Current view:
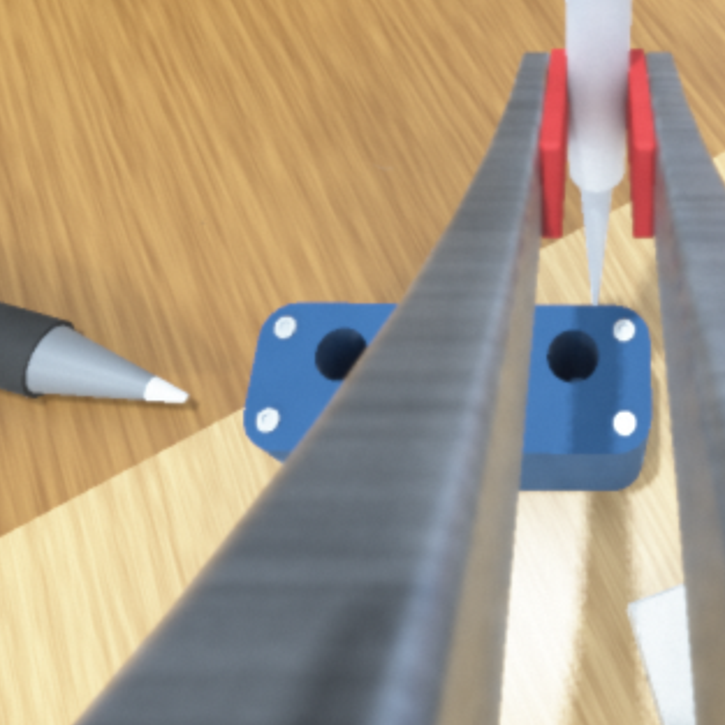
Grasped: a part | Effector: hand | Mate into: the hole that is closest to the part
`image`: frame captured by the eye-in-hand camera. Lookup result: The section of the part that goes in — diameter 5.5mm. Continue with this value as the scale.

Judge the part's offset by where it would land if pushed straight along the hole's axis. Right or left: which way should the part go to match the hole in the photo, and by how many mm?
Left, 5 mm
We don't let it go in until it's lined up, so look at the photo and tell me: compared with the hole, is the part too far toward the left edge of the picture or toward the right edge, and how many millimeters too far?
Toward the right edge, 5 mm
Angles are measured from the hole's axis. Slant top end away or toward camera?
toward
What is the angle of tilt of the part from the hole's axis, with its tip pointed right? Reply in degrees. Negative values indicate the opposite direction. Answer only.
-1
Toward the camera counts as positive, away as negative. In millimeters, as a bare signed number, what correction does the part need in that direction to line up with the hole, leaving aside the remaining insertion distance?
1
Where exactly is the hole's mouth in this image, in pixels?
(573, 355)
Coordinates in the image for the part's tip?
(595, 303)
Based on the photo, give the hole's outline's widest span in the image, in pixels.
53
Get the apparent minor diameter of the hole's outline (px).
52
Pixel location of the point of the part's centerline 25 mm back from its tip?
(596, 227)
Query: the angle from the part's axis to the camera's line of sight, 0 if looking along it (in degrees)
28
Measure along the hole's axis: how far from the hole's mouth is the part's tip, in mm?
Can't tell exactly from nearly end-on: about 11 to 33 mm. A side view would help.
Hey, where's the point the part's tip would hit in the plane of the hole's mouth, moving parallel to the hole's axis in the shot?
(595, 348)
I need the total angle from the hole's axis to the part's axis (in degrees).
11
